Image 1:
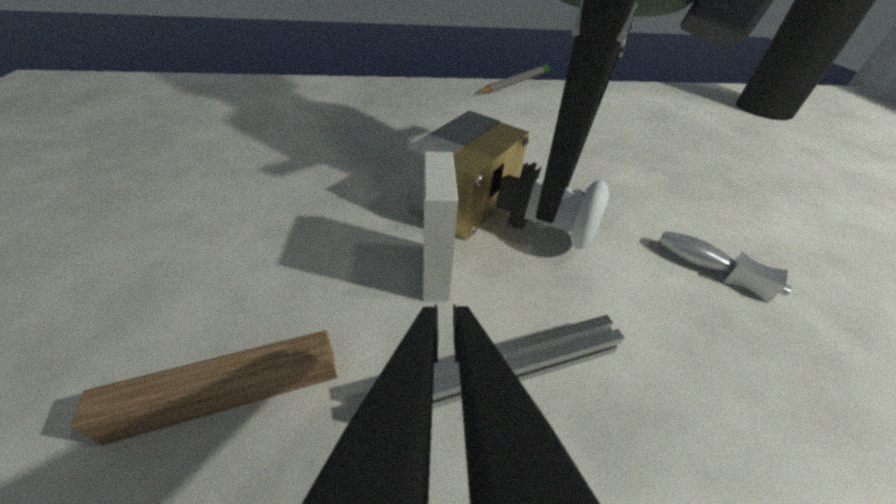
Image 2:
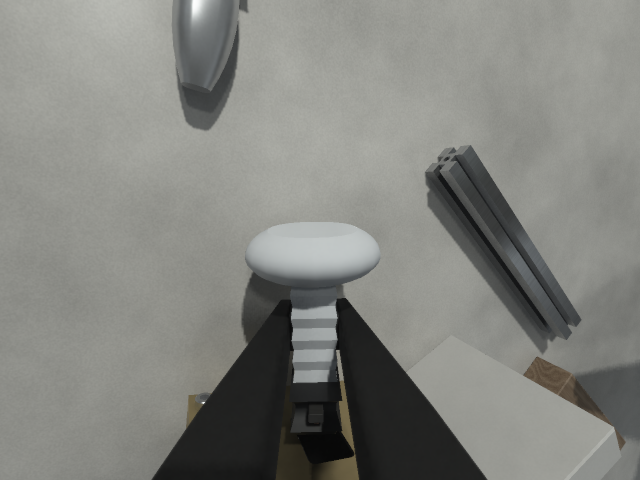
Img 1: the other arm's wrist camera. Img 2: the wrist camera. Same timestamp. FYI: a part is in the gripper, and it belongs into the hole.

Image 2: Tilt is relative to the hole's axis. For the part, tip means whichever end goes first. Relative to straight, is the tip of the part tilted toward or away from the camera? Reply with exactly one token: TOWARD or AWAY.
AWAY

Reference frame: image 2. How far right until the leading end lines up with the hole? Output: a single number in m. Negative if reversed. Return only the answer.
0.0028

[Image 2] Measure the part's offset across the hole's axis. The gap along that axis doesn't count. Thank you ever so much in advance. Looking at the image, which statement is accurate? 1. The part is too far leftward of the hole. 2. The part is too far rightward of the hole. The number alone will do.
1

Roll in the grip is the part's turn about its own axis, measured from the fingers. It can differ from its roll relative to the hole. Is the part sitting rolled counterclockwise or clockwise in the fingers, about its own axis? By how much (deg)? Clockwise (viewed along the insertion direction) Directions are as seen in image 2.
0°

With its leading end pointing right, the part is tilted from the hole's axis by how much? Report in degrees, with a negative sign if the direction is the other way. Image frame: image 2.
8

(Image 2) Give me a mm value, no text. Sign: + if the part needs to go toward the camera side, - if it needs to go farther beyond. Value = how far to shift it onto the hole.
5.3

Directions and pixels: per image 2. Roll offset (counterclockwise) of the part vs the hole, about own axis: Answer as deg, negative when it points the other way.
-20

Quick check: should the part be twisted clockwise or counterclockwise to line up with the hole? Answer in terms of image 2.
counterclockwise
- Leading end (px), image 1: (501, 190)
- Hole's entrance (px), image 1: (496, 180)
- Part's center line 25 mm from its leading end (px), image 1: (535, 200)
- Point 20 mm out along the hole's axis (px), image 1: (522, 191)
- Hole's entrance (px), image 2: (320, 435)
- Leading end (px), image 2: (315, 412)
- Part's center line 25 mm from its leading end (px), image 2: (314, 350)
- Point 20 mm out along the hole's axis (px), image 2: (328, 382)
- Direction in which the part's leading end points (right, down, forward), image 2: [0.02, 0.97, 0.22]
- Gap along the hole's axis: 0.0045 m
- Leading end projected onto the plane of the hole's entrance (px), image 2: (314, 424)
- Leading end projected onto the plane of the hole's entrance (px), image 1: (495, 188)

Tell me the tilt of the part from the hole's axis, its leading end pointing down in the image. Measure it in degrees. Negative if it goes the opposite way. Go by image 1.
7
